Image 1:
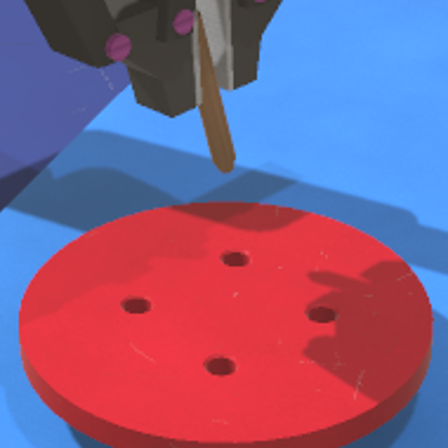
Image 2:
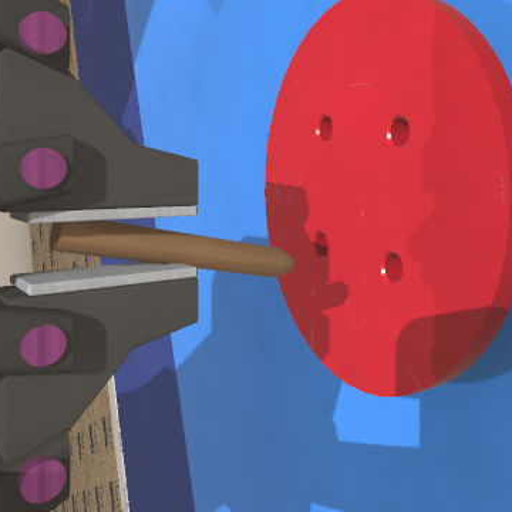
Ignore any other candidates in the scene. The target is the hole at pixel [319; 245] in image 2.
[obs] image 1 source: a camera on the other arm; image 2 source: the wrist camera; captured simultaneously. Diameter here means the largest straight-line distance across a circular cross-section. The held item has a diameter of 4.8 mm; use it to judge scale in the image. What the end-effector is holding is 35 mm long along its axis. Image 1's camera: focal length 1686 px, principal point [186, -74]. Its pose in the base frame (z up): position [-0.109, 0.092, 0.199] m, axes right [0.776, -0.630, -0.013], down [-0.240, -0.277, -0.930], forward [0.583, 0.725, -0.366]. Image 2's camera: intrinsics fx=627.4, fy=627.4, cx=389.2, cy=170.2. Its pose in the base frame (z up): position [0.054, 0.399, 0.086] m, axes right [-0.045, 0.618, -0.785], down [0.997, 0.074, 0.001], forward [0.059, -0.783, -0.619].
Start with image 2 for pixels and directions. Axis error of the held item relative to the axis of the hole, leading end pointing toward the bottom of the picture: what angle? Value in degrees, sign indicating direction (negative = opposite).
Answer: +12

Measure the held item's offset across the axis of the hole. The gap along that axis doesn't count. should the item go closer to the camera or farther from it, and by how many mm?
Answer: farther from the camera, 24.4 mm

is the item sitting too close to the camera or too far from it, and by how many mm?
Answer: too close to the camera, 24.4 mm

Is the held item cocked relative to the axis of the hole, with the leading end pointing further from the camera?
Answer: Yes

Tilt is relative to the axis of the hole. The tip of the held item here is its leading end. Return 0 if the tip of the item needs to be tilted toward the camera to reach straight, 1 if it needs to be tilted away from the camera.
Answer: 0

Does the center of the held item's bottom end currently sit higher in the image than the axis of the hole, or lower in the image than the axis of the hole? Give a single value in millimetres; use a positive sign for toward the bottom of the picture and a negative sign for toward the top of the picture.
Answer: +3.0
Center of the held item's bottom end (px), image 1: [226, 169]
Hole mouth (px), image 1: [322, 312]
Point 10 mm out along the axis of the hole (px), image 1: [322, 267]
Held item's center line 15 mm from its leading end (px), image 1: [210, 105]
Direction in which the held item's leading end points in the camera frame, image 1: [0.21, 0.87, 0.45]
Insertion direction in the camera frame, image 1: [0.01, 0.93, 0.37]
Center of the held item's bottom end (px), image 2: [289, 264]
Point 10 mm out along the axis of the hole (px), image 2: [277, 248]
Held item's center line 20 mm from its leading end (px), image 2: [171, 247]
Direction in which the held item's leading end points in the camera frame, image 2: [0.73, 0.21, 0.65]
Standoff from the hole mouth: 21.0 mm
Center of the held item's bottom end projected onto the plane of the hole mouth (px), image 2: [391, 253]
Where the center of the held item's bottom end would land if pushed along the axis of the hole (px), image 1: [227, 262]

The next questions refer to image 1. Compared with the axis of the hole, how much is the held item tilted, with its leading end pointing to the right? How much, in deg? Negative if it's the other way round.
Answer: +11

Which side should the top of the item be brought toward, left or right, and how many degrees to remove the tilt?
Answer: Right, 11°
